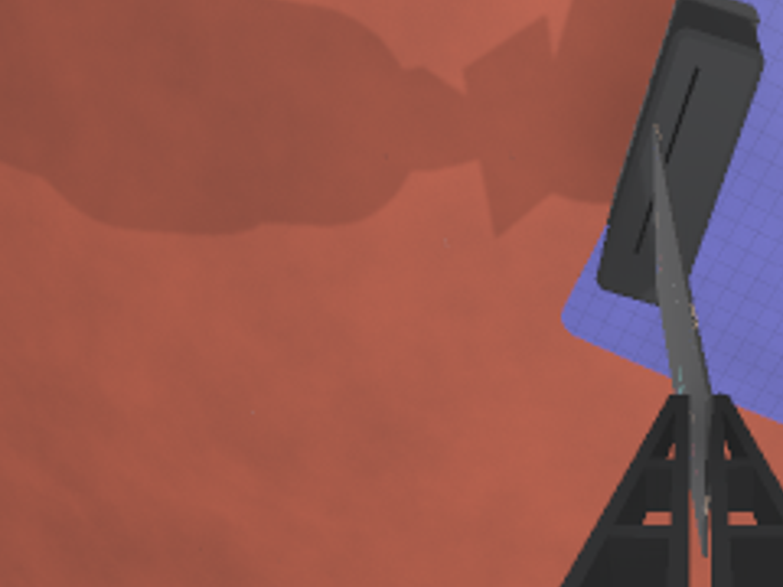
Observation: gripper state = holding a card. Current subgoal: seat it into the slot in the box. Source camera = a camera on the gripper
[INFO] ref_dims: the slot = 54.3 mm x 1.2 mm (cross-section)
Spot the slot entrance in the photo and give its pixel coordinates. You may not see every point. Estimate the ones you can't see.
(665, 164)
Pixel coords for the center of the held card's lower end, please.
(656, 207)
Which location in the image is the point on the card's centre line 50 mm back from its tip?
(681, 349)
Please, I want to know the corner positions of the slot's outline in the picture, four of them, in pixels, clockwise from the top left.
(693, 70), (698, 72), (638, 251), (634, 249)
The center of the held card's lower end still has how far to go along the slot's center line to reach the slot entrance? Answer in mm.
Unclear at this size: roughly 2 to 26 mm. A closer look would help.
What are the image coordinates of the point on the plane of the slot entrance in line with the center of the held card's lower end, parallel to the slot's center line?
(657, 195)
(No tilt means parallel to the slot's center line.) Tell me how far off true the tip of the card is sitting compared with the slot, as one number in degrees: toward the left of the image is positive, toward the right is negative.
10°
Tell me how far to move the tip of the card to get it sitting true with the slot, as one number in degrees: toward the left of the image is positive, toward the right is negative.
-10°
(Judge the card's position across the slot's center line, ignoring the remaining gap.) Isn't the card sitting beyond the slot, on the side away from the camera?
Yes
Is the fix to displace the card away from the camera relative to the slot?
No
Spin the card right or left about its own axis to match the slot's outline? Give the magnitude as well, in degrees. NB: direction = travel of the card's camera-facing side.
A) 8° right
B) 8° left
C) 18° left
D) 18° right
D
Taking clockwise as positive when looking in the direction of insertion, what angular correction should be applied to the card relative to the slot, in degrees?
18°
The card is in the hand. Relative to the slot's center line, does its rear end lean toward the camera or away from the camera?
away
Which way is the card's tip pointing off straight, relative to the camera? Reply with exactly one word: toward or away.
toward
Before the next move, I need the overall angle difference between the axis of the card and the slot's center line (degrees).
18°
